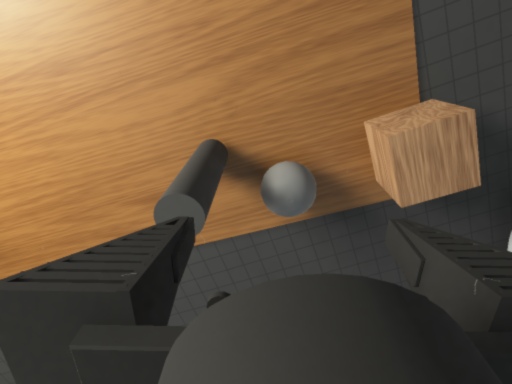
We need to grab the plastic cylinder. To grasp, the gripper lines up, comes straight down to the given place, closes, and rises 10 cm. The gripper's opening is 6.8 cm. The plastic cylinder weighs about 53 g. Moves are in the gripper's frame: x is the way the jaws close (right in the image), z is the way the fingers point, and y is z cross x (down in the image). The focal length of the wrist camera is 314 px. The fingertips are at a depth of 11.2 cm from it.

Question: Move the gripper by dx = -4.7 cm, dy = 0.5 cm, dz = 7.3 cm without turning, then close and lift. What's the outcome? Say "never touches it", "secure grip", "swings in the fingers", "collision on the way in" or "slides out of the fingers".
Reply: secure grip

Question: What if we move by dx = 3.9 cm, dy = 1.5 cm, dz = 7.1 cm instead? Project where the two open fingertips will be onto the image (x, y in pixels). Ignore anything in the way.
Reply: (288, 191) and (406, 192)

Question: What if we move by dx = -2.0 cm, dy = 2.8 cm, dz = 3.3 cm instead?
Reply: (171, 245) and (310, 247)
